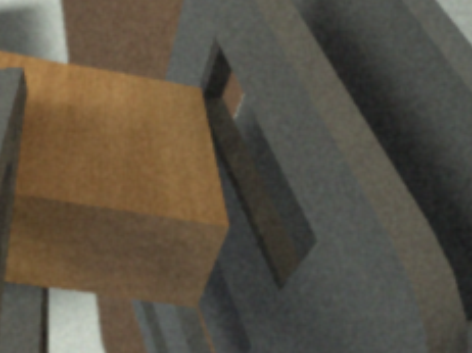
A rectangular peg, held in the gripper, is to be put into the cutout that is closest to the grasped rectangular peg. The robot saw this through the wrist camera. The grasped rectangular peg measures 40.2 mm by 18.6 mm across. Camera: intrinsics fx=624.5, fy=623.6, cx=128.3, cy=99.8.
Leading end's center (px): (198, 186)
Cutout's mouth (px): (246, 160)
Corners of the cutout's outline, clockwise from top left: (215, 42), (314, 240), (278, 284), (197, 102)
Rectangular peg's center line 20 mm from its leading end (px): (91, 168)
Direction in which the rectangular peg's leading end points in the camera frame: [0.98, 0.17, 0.12]
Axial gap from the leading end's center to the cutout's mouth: 8 mm
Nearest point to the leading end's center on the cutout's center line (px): (204, 169)
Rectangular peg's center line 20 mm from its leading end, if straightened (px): (93, 210)

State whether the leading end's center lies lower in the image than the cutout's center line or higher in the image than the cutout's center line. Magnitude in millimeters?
3 mm lower

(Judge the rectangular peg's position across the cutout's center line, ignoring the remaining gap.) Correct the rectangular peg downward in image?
No

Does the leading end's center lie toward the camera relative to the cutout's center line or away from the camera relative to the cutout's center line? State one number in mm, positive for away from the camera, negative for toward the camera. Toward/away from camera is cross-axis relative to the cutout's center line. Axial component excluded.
5

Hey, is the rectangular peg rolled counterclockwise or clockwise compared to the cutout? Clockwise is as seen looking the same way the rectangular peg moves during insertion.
Counterclockwise

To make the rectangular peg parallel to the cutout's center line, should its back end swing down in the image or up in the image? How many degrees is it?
21.6° down

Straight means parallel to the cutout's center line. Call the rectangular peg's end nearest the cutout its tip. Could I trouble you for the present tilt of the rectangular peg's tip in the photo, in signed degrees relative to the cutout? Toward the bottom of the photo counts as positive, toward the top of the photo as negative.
+21.6°

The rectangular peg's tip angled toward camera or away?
toward

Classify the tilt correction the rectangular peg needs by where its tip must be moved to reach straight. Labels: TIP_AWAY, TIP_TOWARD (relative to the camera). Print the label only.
TIP_AWAY
